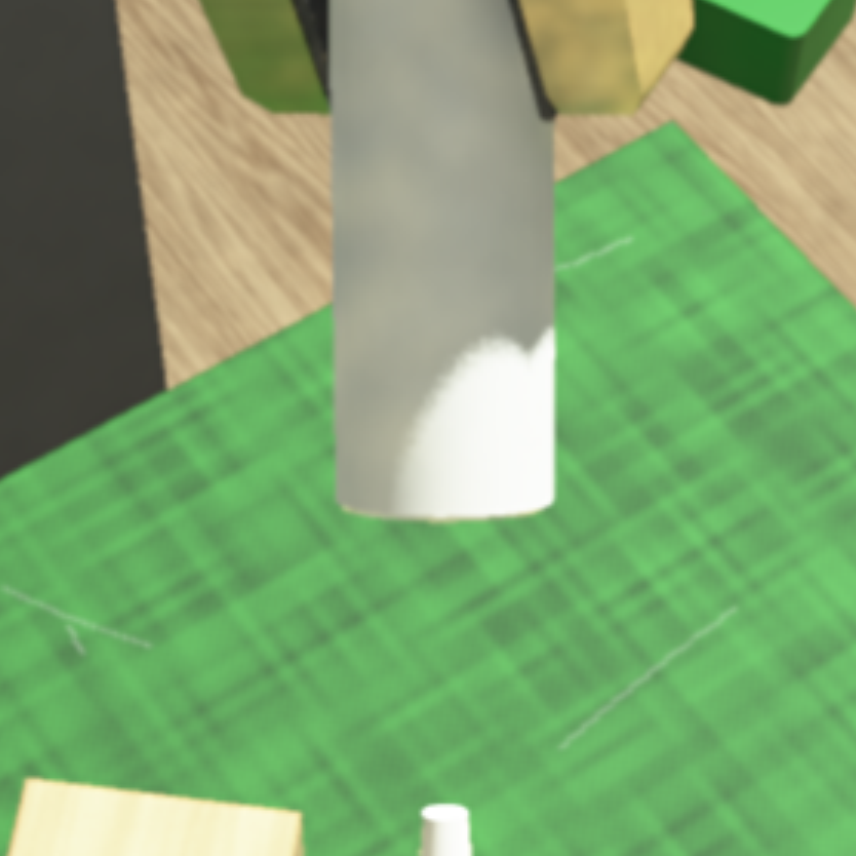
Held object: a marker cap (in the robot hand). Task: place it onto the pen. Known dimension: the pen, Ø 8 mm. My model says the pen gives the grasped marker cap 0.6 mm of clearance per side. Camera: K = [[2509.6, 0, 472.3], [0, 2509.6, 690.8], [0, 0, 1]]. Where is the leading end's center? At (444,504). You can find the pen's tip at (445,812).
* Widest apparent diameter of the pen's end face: 42 px
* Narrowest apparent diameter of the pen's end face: 12 px
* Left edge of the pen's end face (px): (423,812)
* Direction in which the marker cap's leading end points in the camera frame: [0.00, 0.97, 0.23]
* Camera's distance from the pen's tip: 14.1 cm
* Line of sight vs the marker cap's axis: 81 deg
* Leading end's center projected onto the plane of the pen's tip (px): (445,812)
